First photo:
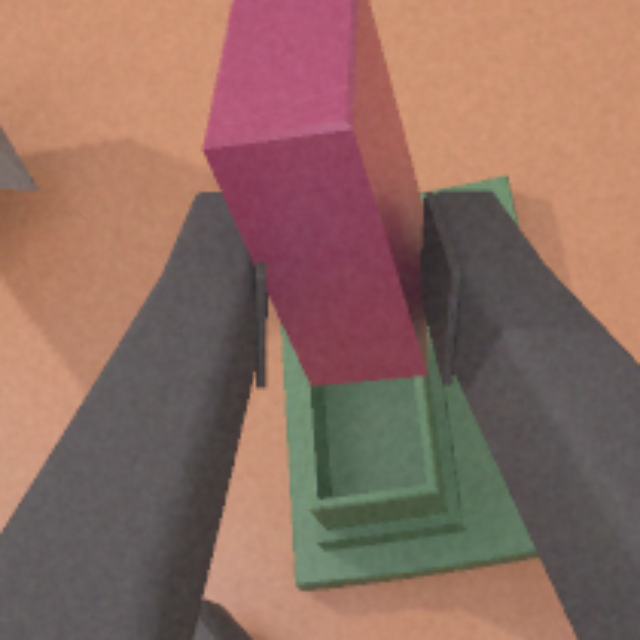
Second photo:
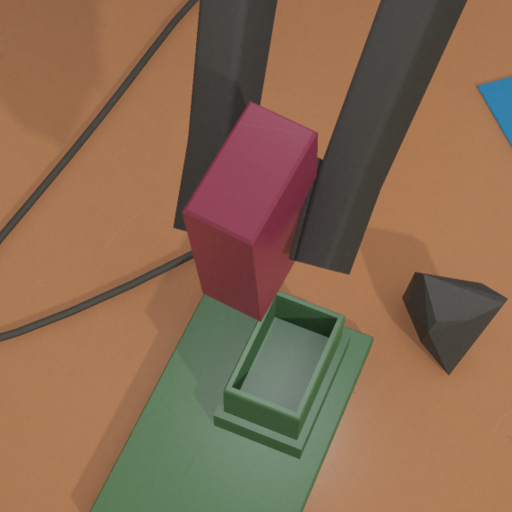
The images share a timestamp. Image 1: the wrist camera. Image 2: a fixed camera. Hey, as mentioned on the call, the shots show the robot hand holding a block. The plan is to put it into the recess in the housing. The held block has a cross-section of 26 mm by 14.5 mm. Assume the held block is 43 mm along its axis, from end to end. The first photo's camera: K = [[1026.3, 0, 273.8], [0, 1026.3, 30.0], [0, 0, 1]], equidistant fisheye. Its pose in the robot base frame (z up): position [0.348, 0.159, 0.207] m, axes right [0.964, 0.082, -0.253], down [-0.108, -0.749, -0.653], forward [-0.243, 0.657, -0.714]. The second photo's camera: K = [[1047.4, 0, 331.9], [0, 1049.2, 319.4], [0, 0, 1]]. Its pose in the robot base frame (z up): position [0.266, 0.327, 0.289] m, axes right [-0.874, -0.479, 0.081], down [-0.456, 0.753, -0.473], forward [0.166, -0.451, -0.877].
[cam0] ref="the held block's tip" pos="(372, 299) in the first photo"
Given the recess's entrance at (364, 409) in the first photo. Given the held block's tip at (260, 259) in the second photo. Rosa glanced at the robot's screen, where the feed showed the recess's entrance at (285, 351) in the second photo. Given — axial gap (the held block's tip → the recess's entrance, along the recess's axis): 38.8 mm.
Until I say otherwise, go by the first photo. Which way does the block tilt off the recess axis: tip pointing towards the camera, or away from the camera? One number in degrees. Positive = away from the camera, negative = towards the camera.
-10

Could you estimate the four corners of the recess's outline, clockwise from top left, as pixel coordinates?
(306, 339), (407, 322), (427, 484), (317, 499)

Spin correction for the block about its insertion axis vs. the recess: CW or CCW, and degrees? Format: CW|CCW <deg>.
CCW 5

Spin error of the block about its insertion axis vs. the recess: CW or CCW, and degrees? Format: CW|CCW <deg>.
CW 5

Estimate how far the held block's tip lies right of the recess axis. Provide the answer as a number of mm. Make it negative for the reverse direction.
8

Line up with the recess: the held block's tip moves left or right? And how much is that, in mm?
left, 8 mm

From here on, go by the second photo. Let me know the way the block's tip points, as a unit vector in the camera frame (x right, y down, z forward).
[-0.03, 0.33, 0.95]

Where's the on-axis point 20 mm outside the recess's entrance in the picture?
(289, 314)

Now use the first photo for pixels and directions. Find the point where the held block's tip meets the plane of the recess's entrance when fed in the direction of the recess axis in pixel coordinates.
(414, 403)

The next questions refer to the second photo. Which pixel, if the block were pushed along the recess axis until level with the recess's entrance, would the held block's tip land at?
(256, 339)

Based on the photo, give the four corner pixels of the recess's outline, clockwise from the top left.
(276, 294), (337, 318), (296, 412), (231, 387)

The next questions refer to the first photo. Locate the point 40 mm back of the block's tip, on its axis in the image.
(294, 70)

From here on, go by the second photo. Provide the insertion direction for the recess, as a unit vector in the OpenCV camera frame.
[-0.08, 0.47, 0.88]

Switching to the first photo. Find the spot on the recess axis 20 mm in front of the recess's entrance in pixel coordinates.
(339, 362)

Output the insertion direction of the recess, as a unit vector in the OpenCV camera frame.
[0.25, 0.65, 0.71]

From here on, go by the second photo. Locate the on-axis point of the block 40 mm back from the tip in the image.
(251, 178)

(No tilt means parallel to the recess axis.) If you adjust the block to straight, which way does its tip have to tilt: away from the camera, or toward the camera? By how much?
Toward the camera, 9 degrees

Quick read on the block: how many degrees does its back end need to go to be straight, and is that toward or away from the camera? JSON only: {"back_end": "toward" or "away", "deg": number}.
{"back_end": "away", "deg": 9}
